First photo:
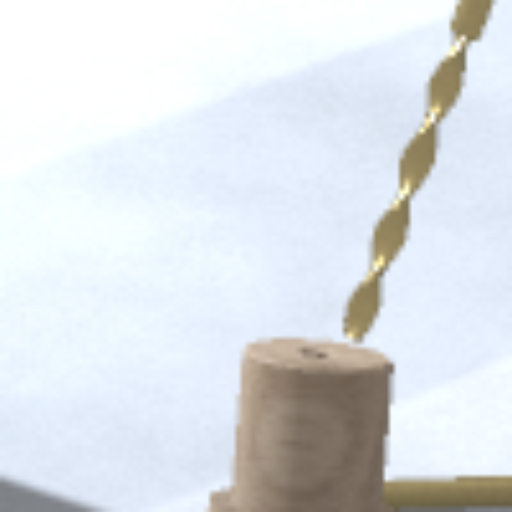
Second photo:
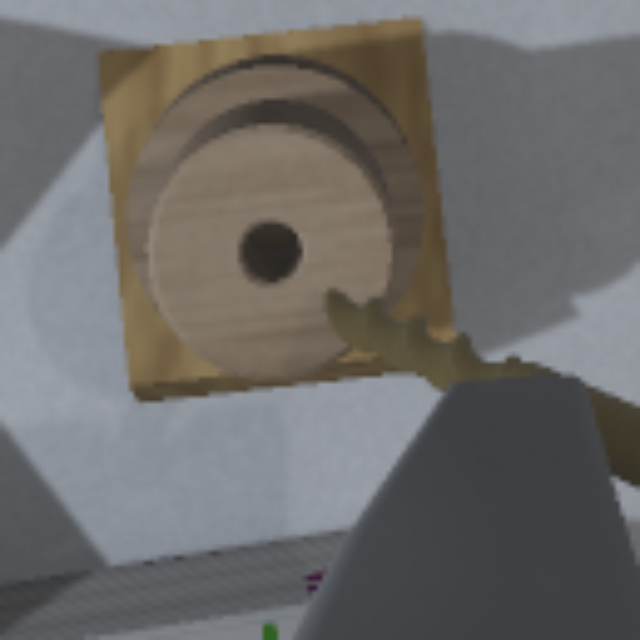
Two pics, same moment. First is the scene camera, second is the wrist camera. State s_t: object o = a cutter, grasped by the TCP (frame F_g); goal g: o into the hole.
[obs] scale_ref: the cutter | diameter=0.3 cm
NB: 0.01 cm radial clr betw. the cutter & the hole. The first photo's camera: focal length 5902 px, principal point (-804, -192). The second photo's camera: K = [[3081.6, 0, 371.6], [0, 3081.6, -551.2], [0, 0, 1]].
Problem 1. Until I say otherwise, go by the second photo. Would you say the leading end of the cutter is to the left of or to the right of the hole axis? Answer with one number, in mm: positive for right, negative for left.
+3.9

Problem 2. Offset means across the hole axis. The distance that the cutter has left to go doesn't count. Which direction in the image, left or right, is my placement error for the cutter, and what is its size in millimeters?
Right, 3.9 mm

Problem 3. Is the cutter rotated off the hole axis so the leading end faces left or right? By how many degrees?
15 deg left

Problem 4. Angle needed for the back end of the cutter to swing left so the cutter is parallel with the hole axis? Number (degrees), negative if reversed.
+15

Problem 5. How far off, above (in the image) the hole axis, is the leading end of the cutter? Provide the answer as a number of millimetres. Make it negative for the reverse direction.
-2.8

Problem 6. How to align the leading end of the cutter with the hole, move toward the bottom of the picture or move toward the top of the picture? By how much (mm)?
2.8 mm up

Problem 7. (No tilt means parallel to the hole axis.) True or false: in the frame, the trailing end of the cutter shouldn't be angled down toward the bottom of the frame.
False
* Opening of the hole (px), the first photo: (318, 353)
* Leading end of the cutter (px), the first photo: (352, 337)
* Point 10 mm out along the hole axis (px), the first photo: (327, 249)
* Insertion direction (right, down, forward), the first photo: [-0.06, 0.99, 0.11]
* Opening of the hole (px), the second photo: (272, 252)
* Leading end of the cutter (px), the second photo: (343, 311)
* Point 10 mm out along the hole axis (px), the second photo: (270, 280)
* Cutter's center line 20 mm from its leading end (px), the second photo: (454, 362)
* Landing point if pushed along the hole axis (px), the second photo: (342, 304)
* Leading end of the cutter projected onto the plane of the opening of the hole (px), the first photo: (349, 364)

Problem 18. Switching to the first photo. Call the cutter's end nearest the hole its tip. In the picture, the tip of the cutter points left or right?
left

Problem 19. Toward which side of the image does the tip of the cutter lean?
Left
